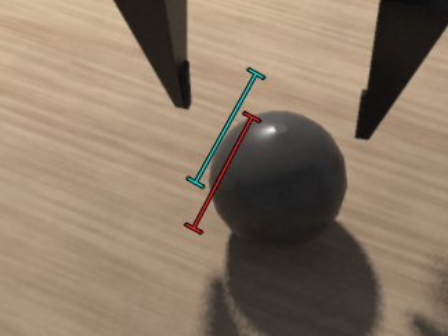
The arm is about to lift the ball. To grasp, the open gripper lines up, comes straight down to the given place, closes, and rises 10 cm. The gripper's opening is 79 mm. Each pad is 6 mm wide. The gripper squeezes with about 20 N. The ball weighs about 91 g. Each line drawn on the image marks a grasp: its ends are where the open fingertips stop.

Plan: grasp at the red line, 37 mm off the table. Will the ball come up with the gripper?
No
